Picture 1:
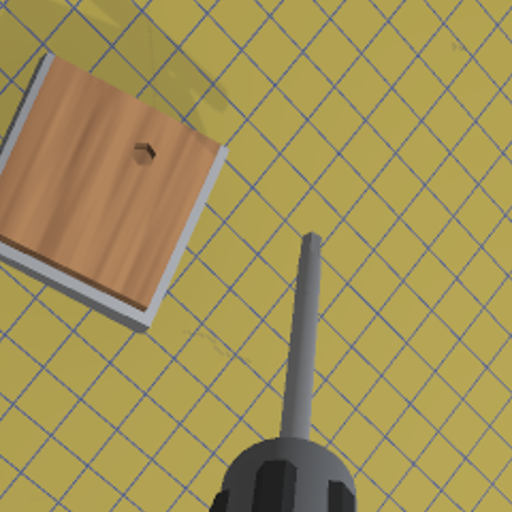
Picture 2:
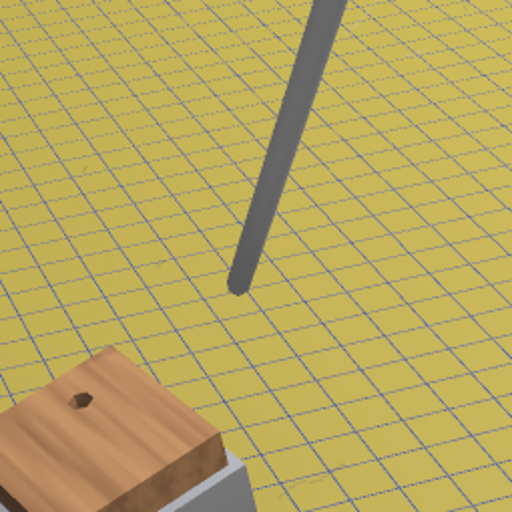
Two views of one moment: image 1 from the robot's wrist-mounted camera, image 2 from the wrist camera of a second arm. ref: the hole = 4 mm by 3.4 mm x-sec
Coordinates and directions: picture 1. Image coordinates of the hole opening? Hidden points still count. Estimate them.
(143, 154)
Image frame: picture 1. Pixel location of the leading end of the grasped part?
(311, 241)
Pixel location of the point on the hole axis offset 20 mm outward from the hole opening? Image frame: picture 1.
(156, 122)
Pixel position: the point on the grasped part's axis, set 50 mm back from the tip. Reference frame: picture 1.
(300, 366)
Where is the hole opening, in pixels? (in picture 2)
(80, 400)
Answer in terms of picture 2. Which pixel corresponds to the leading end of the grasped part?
(237, 286)
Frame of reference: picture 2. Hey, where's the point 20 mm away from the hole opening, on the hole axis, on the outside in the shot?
(43, 291)
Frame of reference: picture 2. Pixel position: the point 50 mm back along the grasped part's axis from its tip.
(303, 84)
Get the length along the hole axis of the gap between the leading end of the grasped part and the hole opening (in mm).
3.1 mm
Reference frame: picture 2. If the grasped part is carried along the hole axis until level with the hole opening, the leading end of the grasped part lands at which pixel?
(241, 302)
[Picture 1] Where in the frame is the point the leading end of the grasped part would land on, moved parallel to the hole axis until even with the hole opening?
(307, 245)
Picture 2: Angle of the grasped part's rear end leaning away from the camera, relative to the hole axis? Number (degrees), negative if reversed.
-29.3
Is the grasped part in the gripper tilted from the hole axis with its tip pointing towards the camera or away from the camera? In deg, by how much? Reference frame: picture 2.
away, 29.3°
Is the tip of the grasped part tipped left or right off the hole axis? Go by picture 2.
left
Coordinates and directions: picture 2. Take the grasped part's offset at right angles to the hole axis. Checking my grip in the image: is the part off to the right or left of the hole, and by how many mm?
Right, 27.1 mm
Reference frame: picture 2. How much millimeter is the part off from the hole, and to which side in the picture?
27.1 mm to the right
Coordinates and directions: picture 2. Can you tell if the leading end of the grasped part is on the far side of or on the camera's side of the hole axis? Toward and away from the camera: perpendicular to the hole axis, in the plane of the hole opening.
far side
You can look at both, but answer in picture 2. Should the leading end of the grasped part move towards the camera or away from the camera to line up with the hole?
towards
